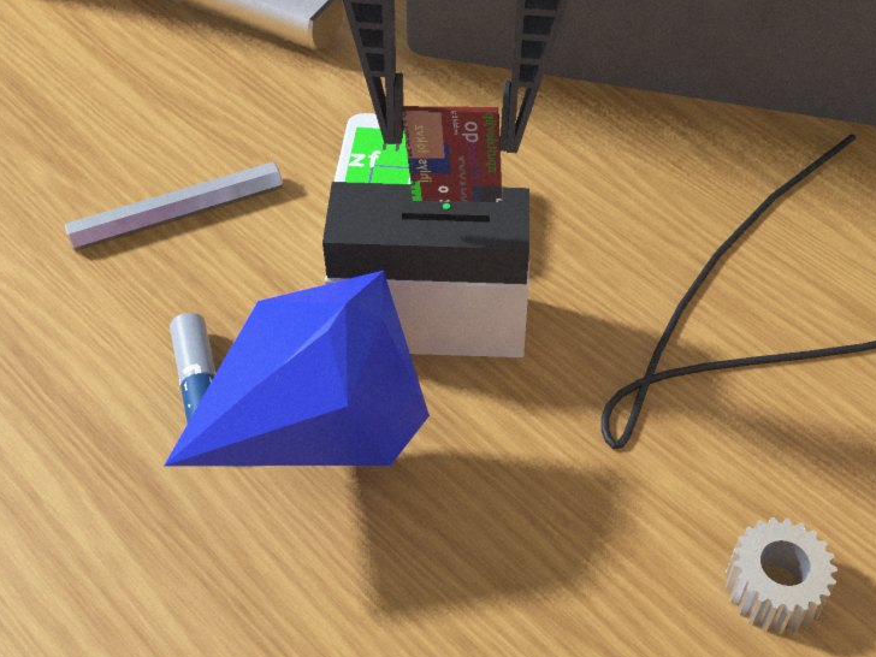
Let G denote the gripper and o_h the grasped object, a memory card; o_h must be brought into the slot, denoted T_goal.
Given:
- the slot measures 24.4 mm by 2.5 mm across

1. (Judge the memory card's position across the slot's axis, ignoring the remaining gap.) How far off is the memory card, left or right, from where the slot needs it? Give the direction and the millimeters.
3.2 mm right
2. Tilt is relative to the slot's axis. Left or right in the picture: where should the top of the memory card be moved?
Right
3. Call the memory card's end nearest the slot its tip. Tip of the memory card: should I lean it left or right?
Left.
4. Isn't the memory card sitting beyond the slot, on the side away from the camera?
No
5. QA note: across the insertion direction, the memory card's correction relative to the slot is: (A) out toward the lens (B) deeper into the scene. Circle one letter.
B
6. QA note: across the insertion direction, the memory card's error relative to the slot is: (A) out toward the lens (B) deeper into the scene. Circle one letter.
A
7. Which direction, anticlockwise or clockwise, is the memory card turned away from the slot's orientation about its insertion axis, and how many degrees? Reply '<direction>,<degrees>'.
clockwise,2
